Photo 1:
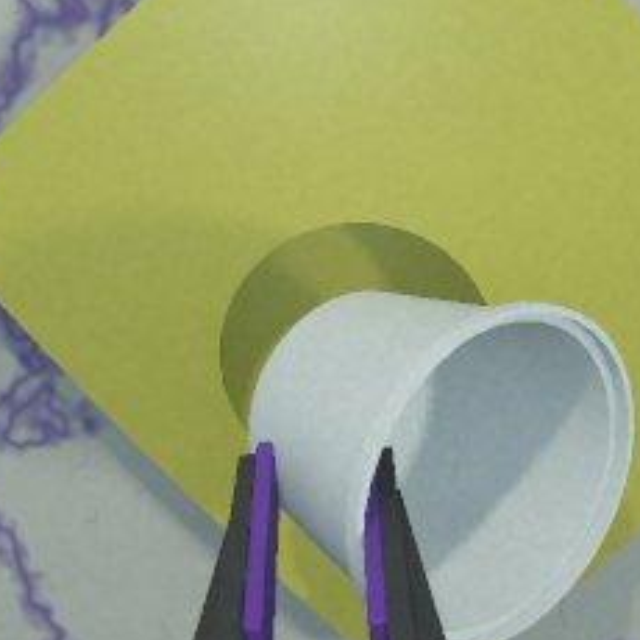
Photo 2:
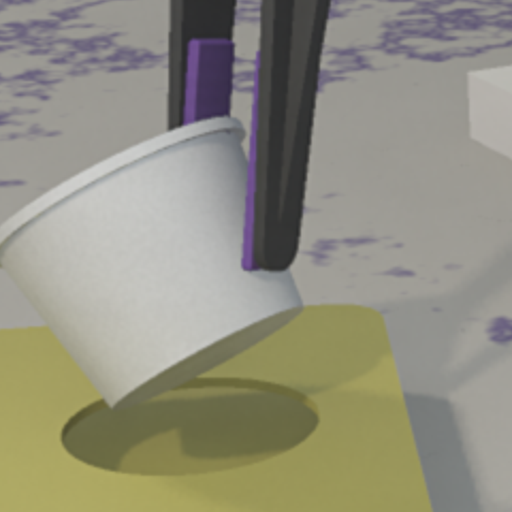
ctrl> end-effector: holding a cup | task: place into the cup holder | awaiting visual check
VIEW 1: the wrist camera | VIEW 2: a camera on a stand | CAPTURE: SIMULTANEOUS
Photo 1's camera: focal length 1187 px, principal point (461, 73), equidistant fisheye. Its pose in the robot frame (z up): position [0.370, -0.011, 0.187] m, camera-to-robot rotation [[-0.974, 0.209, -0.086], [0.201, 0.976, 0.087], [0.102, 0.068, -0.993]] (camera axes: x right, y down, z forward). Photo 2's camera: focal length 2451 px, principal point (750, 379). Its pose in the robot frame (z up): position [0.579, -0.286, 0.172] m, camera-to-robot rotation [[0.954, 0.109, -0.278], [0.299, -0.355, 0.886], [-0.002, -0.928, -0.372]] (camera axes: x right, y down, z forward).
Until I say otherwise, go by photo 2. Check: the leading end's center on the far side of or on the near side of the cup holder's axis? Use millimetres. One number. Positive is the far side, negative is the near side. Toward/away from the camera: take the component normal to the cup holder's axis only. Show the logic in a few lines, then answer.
Photo 2: leading end at (209, 358), cup holder at (191, 424)
Photo 1: leading end at (353, 409), cup holder at (358, 358)
Let g be the gap along the axis, d the offset away from photo 2's camera, and s the offset to the right in photo 2
s ≈ 3.8 mm
In photo 2 it looks 10.6 mm out along the axis: 0.93 g + 0.38 d = 10.6
In photo 1 it looks -1.1 mm across the axis (right is positive): 0.65 d - 0.76 s = -1.1
Solving: g = 10.3 mm, d = 2.8 mm
Answer: 2.8

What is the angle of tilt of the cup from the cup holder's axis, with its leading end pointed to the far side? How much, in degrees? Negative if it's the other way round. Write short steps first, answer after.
If it were straight, the cup would be seen about 69° from end-on
It's seen about 96° from end-on
Its back end leans 96 - 69 = 27° to the far side, so its leading end points to the near side
Answer: -27

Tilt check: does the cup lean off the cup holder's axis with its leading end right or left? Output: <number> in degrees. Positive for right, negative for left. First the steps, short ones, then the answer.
Leading end at (209, 358)
30 mm back along its center line: (119, 199)
If it were straight, that would be at (193, 184)
The difference has a component of 75.4 px left
At about 6.31 px/mm, that's 75.4 / 6.31 = 11.9 mm
Its back end leans asin(11.9 / 30) = 23° that way, so its leading end points right
Answer: 23

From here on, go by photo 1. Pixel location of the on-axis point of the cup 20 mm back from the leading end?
(444, 455)

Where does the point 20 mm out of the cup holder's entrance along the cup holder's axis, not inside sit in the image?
(360, 402)

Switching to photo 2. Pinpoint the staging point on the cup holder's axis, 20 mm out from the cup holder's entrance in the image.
(180, 310)

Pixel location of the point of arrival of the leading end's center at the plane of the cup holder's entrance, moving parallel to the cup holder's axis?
(214, 416)

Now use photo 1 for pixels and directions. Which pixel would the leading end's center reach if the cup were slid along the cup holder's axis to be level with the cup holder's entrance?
(352, 386)

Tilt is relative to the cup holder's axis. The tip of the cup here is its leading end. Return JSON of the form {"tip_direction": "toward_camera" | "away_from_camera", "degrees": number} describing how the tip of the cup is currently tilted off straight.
{"tip_direction": "toward_camera", "degrees": 4}

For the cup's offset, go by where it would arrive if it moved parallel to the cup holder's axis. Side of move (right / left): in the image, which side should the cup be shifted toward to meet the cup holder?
Right
